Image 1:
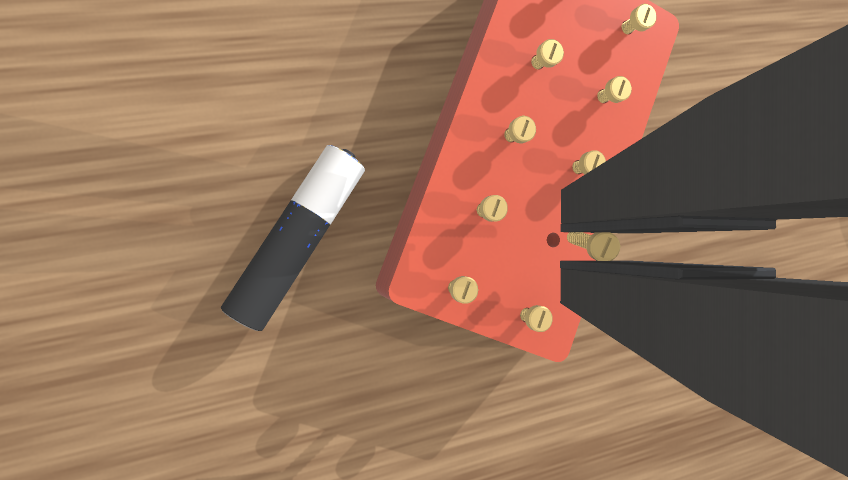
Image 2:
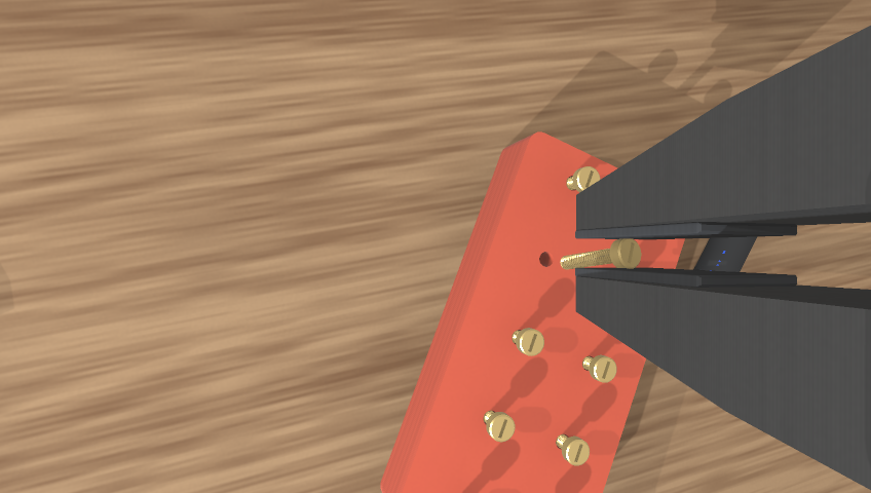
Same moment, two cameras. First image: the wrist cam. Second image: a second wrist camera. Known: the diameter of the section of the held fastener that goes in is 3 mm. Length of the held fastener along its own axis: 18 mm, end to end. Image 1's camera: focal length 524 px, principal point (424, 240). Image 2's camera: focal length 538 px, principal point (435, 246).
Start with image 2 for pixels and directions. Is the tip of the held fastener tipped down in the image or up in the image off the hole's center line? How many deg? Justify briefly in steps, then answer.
Tip at (565, 262)
10 mm back along its center line: (599, 257)
If it were straight, that would be at (590, 263)
The difference has a component of 6.6 px up in the image
At about 5.16 px/mm, that's 6.6 / 5.16 = 1.3 mm
Its rear end leans asin(1.3 / 10) = 7° that way, so its tip points down in the image
=> 7 degrees down
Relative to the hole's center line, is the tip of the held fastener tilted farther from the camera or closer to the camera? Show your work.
Tip at (565, 262)
10 mm back along its center line: (599, 257)
If it were straight, that would be at (590, 263)
The difference has a component of 9.0 px farther from the camera
At about 4.6 px/mm, that's 9.0 / 4.6 = 2.0 mm
Its rear end leans asin(2.0 / 10) = 12° that way, so its tip points closer to the camera
=> Closer
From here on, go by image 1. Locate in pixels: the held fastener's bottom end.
(573, 237)
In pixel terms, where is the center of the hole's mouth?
(553, 240)
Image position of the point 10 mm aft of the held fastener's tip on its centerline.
(589, 242)
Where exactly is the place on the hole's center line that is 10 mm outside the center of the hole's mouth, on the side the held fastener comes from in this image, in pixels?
(576, 239)
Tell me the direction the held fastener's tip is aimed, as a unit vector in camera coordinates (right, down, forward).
[-0.05, -0.11, 0.99]
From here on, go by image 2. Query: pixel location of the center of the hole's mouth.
(546, 259)
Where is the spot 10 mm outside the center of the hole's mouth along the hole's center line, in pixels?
(568, 260)
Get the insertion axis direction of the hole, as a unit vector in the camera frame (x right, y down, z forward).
[-0.26, 0.01, 0.97]
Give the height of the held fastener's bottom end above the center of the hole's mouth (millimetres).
8.8
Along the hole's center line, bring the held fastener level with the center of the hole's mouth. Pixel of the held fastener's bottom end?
(546, 261)
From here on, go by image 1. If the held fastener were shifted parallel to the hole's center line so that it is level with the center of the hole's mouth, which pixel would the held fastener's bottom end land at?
(553, 237)
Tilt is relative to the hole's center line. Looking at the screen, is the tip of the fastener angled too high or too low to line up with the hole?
Too high
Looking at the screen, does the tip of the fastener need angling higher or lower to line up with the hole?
Lower
